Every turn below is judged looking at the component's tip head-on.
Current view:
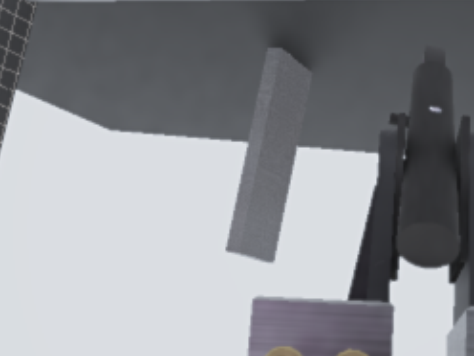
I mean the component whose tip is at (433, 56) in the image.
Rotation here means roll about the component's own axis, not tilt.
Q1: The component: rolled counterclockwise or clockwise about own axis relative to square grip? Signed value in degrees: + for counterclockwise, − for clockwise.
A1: 9
